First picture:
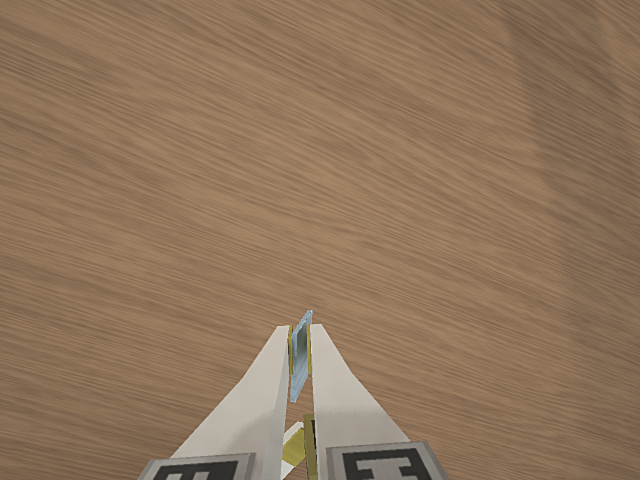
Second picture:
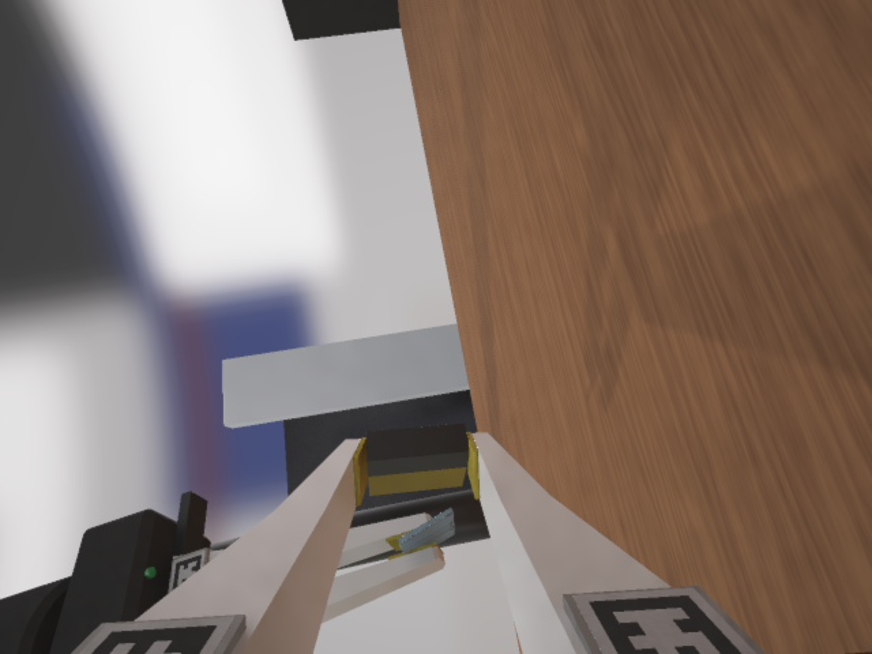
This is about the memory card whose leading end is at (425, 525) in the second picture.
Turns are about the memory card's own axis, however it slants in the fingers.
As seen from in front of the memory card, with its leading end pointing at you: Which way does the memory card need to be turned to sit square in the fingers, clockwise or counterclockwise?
clockwise

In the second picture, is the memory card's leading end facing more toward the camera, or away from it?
toward
